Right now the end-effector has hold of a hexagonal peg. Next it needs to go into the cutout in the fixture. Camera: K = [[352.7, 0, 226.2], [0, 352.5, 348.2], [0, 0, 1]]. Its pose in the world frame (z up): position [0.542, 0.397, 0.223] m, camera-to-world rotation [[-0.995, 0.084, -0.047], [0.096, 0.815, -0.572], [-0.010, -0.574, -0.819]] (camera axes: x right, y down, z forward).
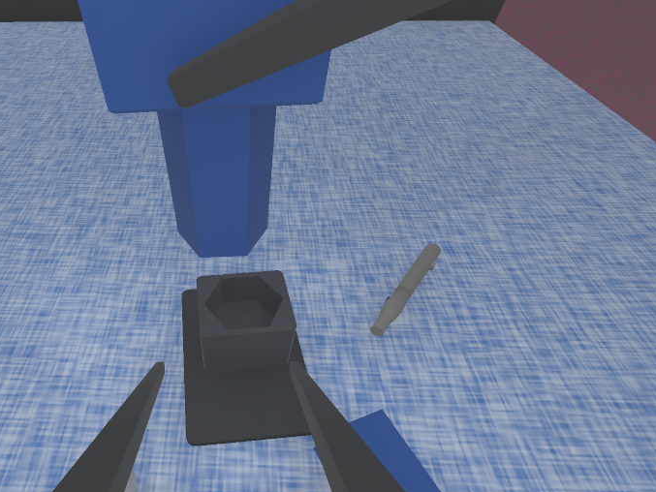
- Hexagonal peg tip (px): (222,230)
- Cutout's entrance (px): (244,301)
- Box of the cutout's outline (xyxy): [206, 276, 281, 329]
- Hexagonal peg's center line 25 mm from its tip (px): (219,173)
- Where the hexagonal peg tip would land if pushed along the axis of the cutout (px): (224,302)

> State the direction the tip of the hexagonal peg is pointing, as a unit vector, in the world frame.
[-0.02, -0.02, -1.00]

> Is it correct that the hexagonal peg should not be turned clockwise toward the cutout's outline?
Yes

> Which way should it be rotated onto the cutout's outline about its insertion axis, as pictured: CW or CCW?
CCW

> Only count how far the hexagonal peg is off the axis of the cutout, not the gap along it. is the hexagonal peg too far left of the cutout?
yes

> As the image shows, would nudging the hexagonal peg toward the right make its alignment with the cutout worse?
No

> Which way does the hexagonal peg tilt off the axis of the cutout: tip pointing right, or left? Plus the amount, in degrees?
1° right

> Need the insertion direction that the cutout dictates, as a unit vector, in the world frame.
[0.00, 0.00, -1.00]

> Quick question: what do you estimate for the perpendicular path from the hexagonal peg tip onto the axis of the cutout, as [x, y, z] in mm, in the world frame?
[-10.5, 0.6, 0.0]

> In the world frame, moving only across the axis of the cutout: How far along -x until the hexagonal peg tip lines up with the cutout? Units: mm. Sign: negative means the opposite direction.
+10.5

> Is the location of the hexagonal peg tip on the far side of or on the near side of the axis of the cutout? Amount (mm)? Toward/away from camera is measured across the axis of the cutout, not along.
0.7 mm to the near side
